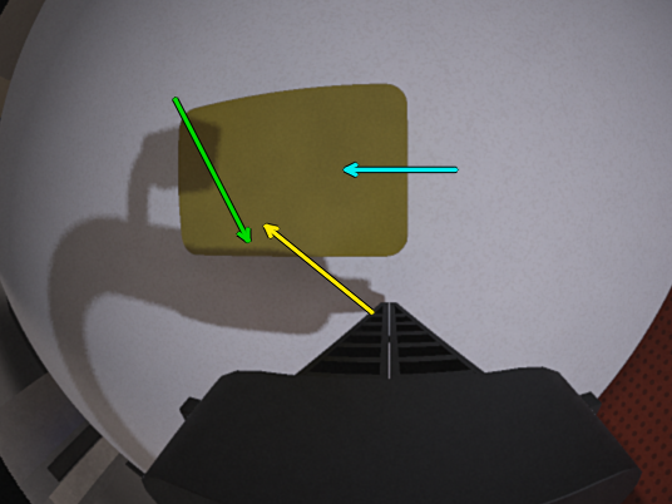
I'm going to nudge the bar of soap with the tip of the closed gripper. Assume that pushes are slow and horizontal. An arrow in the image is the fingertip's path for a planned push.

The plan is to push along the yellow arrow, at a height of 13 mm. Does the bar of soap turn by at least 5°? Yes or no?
Yes
